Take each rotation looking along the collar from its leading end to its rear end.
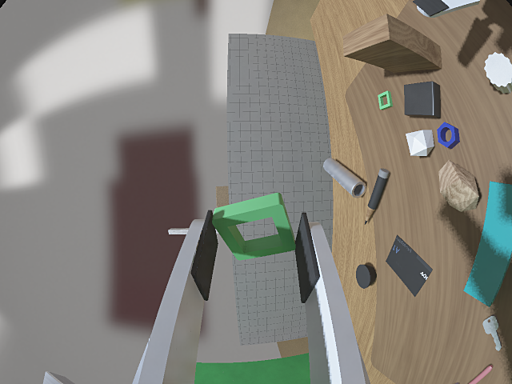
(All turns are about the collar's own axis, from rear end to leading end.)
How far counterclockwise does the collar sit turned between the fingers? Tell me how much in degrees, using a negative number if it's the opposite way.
-20

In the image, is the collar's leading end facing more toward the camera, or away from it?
Away
